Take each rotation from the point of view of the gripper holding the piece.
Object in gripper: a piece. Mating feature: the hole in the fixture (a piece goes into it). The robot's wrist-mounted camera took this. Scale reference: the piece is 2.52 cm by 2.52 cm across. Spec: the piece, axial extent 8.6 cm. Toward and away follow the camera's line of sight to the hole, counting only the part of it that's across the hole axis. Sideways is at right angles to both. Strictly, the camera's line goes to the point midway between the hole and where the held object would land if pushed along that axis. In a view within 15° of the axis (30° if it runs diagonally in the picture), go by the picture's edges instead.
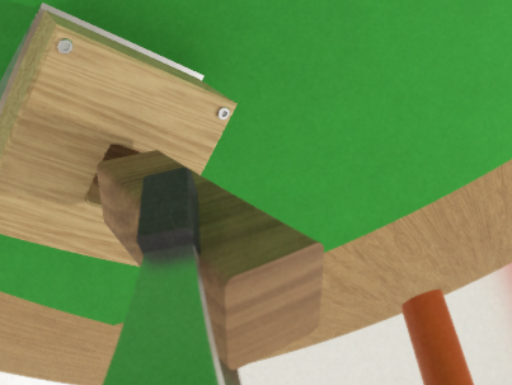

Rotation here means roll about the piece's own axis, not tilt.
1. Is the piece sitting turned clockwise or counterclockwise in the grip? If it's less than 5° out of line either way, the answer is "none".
clockwise
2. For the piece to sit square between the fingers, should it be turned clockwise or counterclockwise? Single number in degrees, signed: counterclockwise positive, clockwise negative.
18
